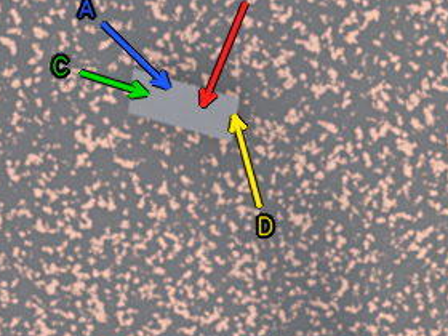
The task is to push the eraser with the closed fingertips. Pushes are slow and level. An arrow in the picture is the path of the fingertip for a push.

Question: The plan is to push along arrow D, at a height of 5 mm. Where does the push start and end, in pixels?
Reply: From (259, 205) to (234, 116)

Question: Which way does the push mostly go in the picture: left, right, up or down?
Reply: up

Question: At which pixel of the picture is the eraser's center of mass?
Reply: (187, 106)

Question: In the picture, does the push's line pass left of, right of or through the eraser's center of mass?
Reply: Right of it

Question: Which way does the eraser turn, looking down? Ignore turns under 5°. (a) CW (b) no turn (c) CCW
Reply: c
